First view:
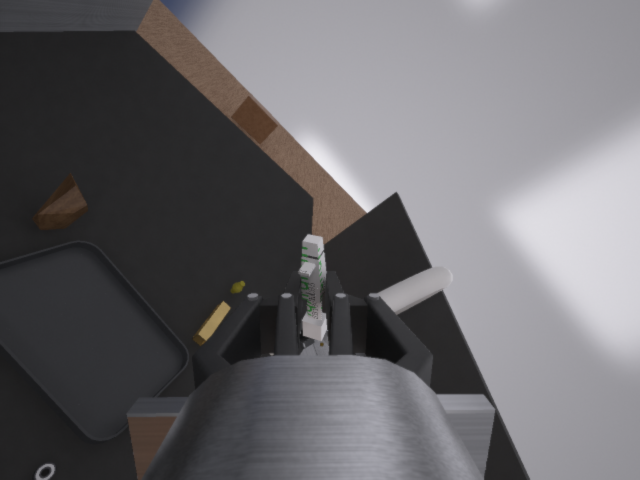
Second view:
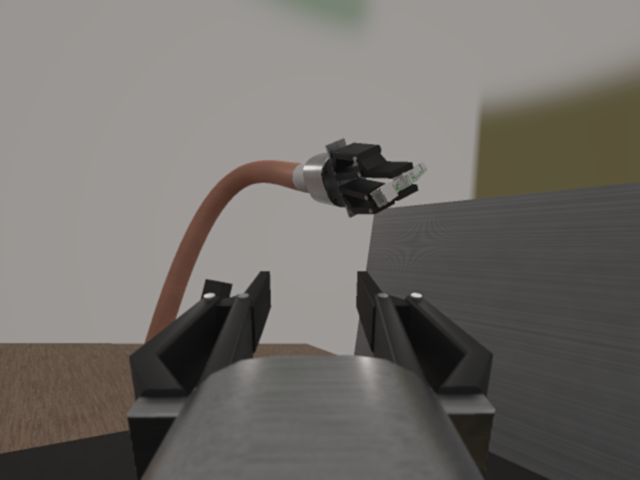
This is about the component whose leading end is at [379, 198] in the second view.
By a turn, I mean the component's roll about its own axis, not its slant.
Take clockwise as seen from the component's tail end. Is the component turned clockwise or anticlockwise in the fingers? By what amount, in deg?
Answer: Clockwise, 22°
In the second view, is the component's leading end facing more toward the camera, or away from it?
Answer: Toward
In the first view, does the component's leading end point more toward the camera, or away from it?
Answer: Away
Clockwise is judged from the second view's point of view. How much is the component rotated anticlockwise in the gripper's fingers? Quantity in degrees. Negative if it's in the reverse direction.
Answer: 22
